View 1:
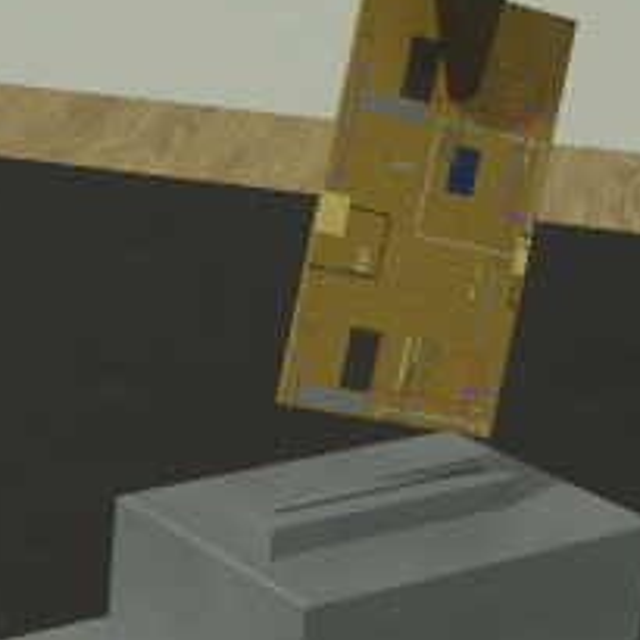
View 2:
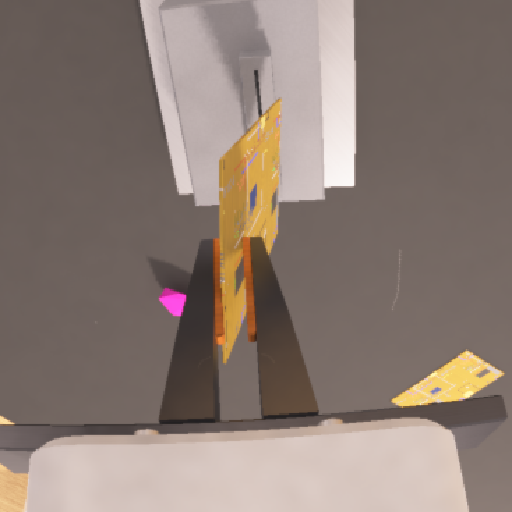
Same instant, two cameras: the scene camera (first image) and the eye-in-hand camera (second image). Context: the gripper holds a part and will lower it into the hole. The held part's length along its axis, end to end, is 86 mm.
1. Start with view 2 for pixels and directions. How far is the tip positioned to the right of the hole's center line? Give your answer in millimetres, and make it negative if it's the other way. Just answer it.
+7.0
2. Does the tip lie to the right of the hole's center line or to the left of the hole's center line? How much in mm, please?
7.0 mm right
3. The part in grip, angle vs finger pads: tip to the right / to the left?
right
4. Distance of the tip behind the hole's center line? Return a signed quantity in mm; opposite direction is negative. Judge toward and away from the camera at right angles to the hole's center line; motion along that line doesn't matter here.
+5.4
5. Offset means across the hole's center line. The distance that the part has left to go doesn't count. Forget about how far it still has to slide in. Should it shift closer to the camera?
Yes
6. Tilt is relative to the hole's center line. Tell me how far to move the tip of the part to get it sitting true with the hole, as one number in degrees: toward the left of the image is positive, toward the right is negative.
9°
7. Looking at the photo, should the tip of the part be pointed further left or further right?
It should be pointed further left.
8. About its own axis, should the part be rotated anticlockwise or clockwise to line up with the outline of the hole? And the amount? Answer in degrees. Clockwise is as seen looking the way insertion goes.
4° anticlockwise
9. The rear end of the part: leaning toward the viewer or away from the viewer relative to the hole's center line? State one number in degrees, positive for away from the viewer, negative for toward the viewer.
-14
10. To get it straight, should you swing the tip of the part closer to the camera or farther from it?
closer
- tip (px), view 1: (385, 421)
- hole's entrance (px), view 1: (378, 490)
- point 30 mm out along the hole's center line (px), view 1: (393, 349)
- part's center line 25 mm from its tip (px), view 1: (411, 297)
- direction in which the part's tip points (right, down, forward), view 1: [-0.20, 0.98, 0.02]
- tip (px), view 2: (278, 167)
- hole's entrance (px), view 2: (262, 132)
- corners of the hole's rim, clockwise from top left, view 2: (253, 71), (258, 71), (269, 187), (265, 187)
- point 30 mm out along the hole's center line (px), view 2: (258, 171)
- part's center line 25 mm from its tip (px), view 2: (267, 188)
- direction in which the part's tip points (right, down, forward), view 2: [0.20, -0.47, 0.86]
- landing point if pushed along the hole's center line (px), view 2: (279, 145)
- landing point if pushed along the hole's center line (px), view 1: (377, 506)
